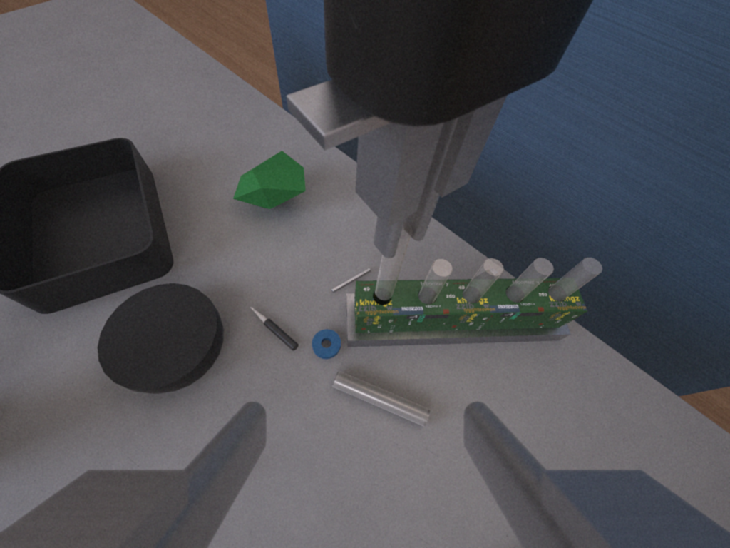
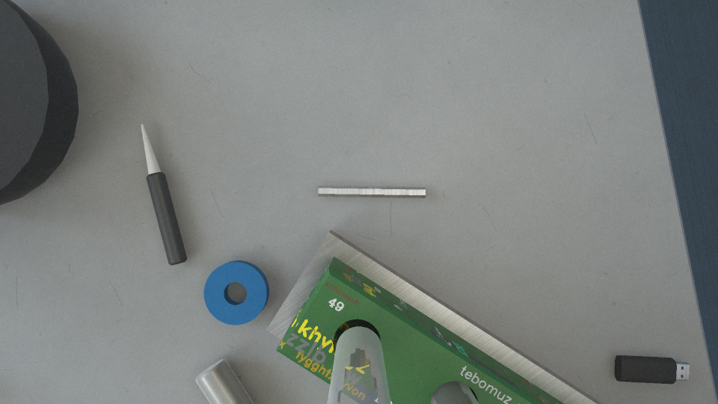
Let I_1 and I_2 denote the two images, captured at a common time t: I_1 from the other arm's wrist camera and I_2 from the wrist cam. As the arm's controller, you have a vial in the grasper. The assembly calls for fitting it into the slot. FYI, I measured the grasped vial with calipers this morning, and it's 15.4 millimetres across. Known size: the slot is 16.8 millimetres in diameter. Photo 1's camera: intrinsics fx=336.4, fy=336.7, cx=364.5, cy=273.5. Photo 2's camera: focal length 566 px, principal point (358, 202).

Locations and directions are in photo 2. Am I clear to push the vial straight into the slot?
Not yet. Move the vial 0.7 mm to the left. Then guide it straight in.
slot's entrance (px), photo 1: (382, 296)
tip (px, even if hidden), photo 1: (383, 292)
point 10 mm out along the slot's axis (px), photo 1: (383, 291)
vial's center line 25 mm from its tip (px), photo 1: (387, 278)
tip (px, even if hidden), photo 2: (359, 348)
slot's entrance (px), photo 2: (357, 343)
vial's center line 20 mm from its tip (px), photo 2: (359, 366)
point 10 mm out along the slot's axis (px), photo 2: (356, 350)
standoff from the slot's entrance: 7.2 mm
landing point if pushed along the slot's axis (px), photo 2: (359, 343)
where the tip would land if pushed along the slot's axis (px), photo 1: (383, 296)
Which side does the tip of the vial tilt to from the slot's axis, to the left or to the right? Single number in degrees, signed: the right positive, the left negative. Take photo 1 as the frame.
0
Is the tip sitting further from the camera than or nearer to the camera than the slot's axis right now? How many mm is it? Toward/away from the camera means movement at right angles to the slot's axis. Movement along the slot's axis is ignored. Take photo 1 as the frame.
0.5 mm further
